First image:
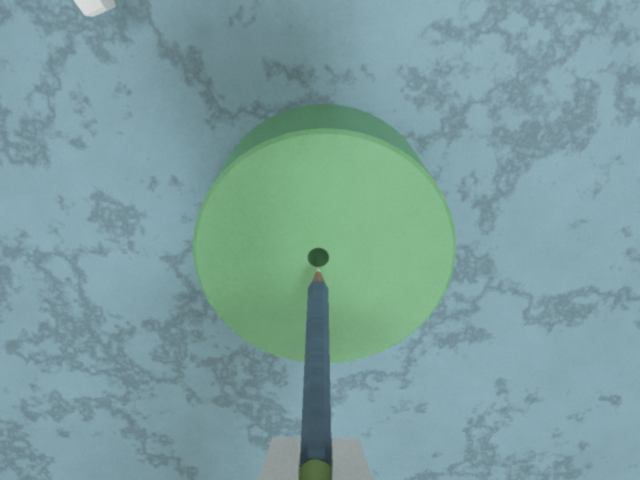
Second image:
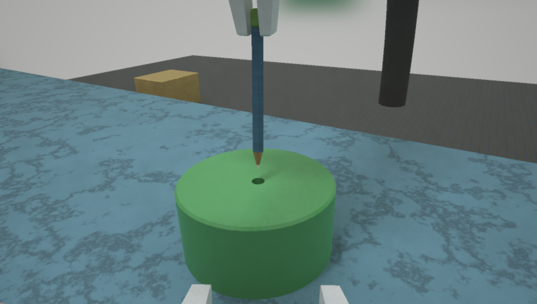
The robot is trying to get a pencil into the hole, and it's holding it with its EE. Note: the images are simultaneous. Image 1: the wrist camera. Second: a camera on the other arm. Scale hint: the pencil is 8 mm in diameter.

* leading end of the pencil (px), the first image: (318, 269)
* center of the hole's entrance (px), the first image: (318, 257)
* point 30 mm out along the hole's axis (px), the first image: (318, 294)
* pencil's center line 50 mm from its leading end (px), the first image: (317, 351)
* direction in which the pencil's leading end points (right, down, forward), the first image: [0.00, -0.48, 0.88]
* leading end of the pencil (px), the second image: (258, 168)
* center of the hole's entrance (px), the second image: (258, 181)
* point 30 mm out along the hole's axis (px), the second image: (256, 141)
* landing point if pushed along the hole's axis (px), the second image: (258, 180)
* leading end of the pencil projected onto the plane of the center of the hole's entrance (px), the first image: (318, 258)
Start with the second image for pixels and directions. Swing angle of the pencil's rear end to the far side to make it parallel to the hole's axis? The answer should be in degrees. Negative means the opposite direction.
-3
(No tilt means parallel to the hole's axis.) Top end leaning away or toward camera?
away
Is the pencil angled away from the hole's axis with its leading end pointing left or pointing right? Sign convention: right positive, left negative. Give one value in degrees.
-2
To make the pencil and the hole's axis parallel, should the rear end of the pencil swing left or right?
left
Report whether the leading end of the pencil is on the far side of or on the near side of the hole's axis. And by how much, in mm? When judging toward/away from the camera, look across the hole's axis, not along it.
far side, 0.5 mm
